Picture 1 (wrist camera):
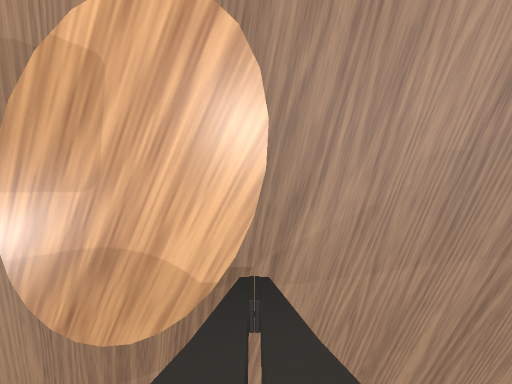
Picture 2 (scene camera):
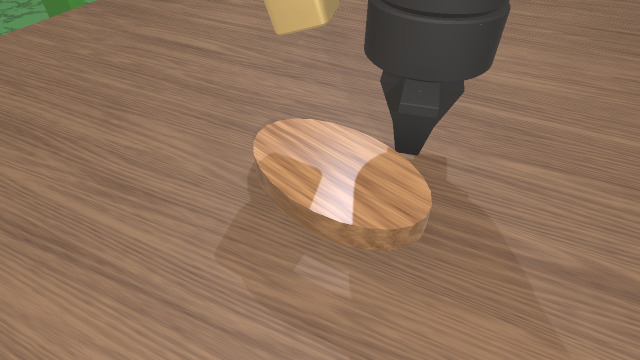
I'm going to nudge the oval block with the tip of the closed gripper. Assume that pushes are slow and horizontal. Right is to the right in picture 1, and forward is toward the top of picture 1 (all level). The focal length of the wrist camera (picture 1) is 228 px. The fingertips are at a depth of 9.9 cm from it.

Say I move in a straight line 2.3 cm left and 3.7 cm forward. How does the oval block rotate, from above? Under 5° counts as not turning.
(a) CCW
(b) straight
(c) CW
a
